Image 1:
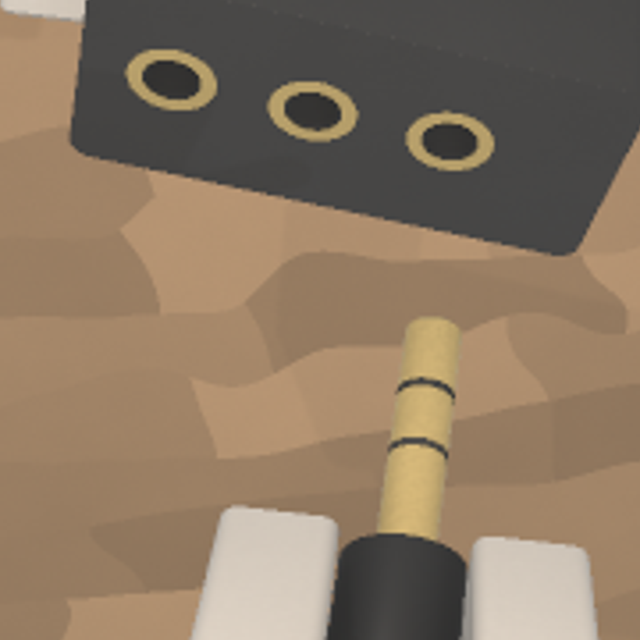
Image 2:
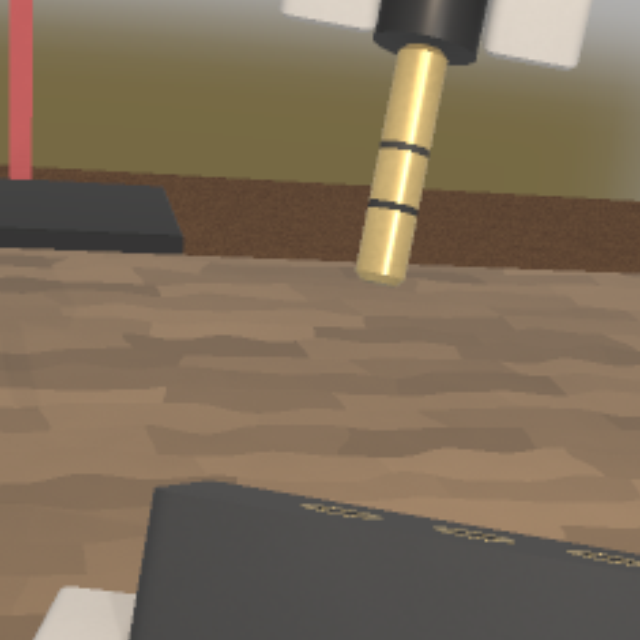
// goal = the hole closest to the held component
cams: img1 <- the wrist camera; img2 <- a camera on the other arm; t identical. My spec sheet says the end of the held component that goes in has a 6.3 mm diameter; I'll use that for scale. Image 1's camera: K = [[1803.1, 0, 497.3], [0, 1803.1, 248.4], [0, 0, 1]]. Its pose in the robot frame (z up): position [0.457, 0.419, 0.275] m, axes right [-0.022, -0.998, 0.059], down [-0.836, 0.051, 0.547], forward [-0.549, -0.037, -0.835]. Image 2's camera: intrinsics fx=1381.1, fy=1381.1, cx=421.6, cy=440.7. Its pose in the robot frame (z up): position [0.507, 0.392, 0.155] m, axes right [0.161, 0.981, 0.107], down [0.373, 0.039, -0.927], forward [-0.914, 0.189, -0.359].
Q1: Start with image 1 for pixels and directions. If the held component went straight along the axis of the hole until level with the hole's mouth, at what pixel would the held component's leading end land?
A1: [454, 129]

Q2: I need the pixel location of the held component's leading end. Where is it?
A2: [434, 327]

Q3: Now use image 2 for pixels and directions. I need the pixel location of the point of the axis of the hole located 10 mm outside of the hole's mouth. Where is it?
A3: [354, 435]

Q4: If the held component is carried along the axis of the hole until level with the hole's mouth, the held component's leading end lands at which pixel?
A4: [339, 512]

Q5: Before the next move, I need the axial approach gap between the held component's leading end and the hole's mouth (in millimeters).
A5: 29 mm

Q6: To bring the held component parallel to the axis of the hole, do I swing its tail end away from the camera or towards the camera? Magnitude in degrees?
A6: Away, 1°

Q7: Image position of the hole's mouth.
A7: [341, 511]

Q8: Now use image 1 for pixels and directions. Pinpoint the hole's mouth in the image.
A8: [450, 141]

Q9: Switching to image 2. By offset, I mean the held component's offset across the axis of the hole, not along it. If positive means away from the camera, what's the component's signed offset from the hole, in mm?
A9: -2 mm

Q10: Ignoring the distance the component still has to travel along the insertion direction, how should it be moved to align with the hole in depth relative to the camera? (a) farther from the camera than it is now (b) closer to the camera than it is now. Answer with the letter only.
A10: a

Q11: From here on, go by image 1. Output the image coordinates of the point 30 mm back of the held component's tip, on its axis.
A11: [403, 565]

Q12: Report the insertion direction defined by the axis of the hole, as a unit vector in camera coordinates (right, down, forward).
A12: [0.06, -0.79, 0.61]

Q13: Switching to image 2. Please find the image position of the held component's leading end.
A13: [378, 283]

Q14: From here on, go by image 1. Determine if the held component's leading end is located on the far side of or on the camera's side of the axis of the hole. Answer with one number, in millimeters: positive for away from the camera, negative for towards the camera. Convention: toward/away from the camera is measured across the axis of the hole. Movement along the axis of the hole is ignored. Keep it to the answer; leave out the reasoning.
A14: -2

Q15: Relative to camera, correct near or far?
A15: Far
